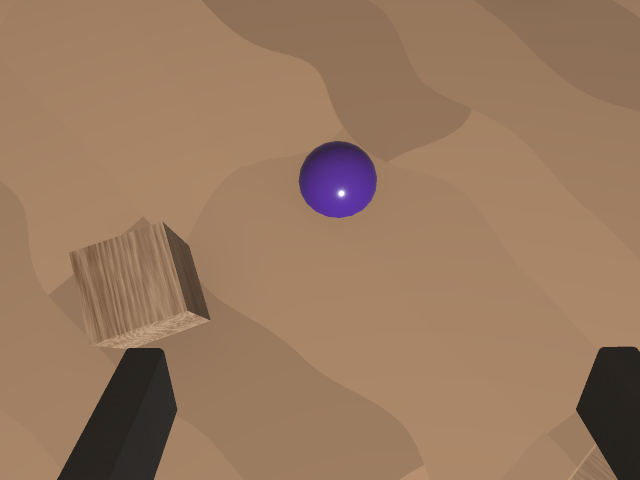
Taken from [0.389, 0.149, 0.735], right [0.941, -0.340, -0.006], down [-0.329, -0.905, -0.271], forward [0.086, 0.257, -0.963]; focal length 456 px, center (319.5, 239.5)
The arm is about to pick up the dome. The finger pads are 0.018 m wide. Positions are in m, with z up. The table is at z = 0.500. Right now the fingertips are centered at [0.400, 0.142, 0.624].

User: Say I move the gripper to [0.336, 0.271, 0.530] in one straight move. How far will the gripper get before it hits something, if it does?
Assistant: All the way

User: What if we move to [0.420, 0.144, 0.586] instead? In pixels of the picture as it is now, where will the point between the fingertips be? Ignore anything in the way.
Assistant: [419, 347]

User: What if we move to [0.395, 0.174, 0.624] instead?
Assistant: [311, 262]
